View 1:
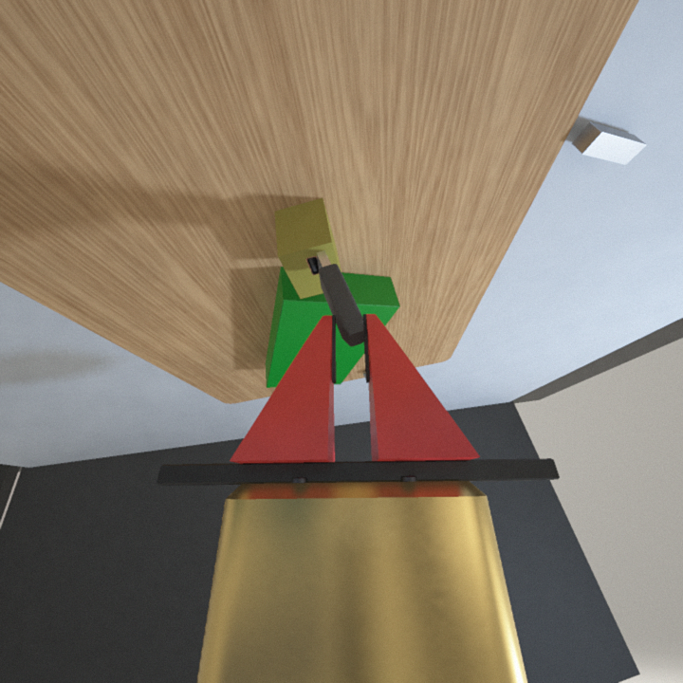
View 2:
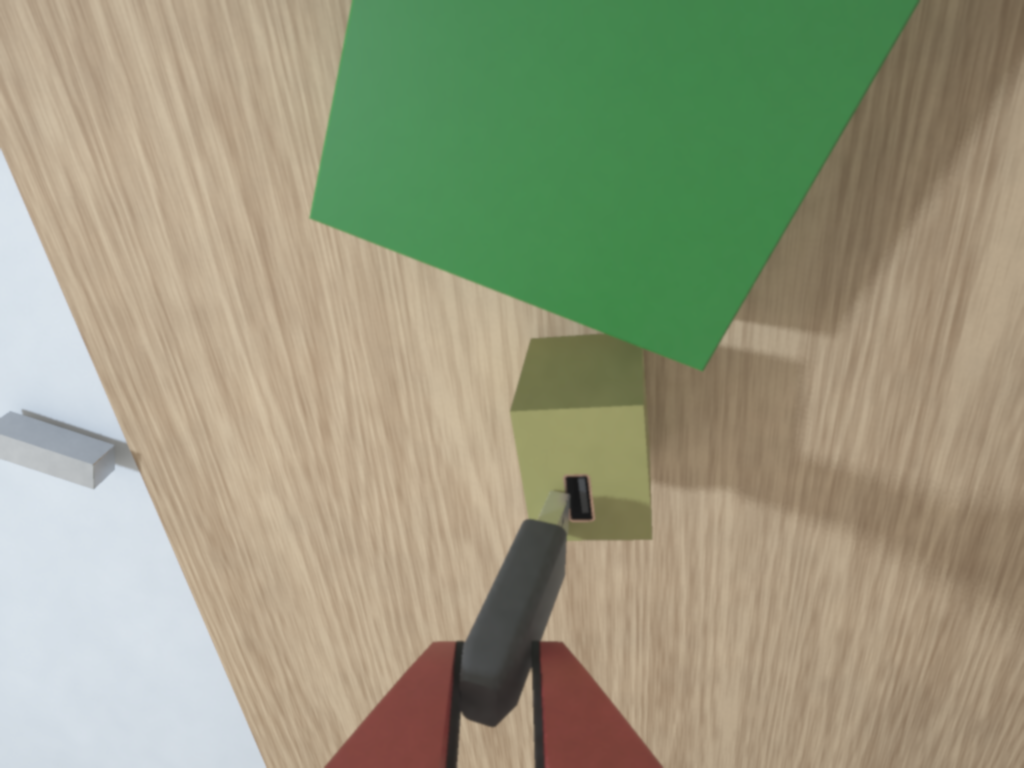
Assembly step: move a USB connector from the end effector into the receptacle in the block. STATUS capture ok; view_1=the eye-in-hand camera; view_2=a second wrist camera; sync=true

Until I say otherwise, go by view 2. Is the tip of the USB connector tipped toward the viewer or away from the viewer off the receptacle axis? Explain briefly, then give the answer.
If it were straight, the USB connector would be seen about 41° from end-on
It's seen about 44° from end-on
Its rear end leans 44 - 41 = 3° away from the viewer, so its tip points toward the viewer
Final answer: toward
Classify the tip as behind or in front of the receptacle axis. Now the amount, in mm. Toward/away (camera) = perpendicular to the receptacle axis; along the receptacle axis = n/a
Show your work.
View 2: tip at (559, 512), receptacle at (579, 498)
View 1: tip at (321, 260), receptacle at (314, 265)
Let g be the gap along the axis, d the offset away from view 2's camera, and s the offset to the right in view 2
s ≈ -4.0 mm
In view 2 it looks 3.6 mm out along the axis: 0.63 g + 0.77 d + 0.02 s = 3.6
In view 1 it looks -2.4 mm out along the axis: 0.72 g - 0.7 d - 0.03 s = -2.4
Solving: g = 0.6 mm, d = 4.3 mm
Final answer: 4.3 mm behind
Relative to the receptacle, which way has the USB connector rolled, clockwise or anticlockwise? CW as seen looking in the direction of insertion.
clockwise
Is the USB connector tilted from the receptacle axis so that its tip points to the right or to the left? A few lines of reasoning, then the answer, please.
Tip at (559, 512)
50 mm back along its center line: (480, 701)
If it were straight, that would be at (532, 708)
The difference has a component of 53.1 px to the left
At about 5.96 px/mm, that's 53.1 / 5.96 = 8.9 mm
Its rear end leans asin(8.9 / 50) = 10° that way, so its tip points to the right
Final answer: right
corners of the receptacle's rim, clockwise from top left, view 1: (306, 258), (316, 256), (322, 272), (313, 274)
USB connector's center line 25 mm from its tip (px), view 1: (337, 295)
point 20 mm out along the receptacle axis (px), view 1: (319, 295)
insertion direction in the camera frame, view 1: [-0.16, -0.86, 0.48]
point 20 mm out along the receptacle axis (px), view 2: (572, 562)
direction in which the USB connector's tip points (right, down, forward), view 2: [0.32, -0.49, 0.81]
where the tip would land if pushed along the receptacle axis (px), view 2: (559, 510)
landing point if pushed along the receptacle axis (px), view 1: (321, 259)
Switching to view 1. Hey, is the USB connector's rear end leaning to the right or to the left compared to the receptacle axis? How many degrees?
10 degrees right
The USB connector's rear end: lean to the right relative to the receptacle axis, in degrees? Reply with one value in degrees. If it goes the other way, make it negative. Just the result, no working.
10
